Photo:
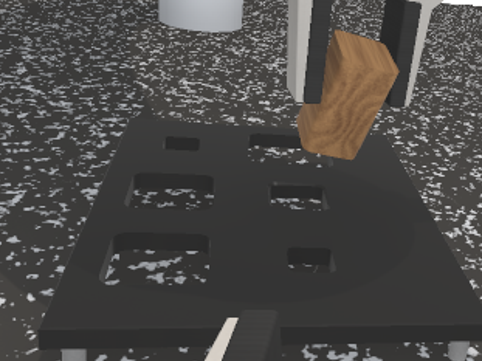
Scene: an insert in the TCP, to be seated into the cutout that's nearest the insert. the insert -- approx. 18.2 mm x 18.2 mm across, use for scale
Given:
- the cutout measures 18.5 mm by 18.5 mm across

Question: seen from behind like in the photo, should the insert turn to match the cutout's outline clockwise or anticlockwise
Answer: clockwise

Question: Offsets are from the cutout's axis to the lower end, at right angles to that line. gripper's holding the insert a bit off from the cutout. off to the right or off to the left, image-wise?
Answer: to the right

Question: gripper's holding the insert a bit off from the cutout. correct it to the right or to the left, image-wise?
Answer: to the left

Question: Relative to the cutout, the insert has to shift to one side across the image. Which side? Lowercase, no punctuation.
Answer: left

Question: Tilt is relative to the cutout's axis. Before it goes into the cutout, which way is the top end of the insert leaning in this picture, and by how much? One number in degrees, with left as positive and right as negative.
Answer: -16°

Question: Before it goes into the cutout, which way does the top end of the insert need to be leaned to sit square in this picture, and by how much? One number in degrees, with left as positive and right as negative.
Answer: 16°

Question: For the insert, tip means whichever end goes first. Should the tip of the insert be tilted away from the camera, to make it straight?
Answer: No

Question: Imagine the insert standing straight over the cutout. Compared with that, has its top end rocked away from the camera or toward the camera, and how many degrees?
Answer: Toward the camera, 13 degrees.

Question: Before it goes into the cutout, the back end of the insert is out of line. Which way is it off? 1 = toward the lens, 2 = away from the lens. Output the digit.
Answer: 1
